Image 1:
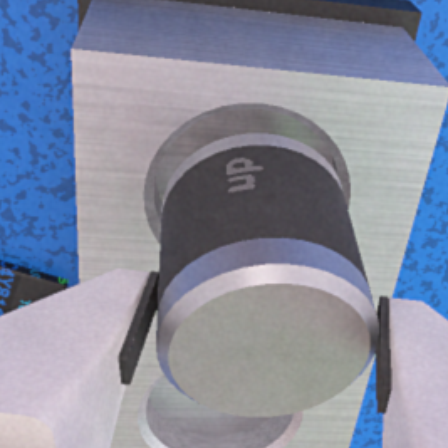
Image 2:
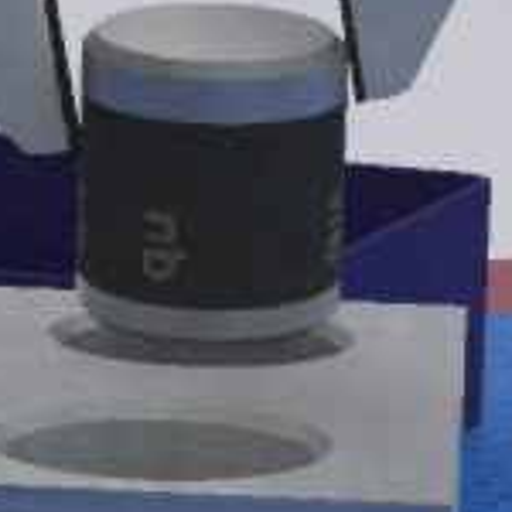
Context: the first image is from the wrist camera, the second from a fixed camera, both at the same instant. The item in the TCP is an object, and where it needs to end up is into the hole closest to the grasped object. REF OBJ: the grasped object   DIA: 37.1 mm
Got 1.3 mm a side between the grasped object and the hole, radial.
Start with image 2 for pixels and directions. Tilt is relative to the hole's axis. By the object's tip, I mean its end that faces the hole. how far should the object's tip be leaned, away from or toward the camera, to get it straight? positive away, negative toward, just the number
-7°
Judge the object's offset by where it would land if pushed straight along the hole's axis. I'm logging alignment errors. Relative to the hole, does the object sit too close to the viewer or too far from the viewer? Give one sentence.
It sits too far from the viewer.
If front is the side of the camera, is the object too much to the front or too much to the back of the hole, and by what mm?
Too much to the back, 0.7 mm.
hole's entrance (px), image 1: (248, 201)
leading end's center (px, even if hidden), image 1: (253, 206)
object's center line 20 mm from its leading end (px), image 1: (260, 271)
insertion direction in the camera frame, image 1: [-0.11, -0.58, 0.81]
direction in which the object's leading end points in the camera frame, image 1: [-0.11, -0.67, 0.73]
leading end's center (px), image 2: (207, 310)
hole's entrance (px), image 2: (201, 334)
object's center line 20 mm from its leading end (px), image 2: (211, 175)
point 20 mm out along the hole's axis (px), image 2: (205, 195)
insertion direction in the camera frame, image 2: [-0.03, 0.98, 0.19]
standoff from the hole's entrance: 3.3 mm
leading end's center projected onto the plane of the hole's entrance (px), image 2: (206, 333)
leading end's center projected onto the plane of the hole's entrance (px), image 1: (252, 198)
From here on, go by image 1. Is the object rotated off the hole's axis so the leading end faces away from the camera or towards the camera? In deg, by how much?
7° towards
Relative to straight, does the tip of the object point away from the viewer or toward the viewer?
toward
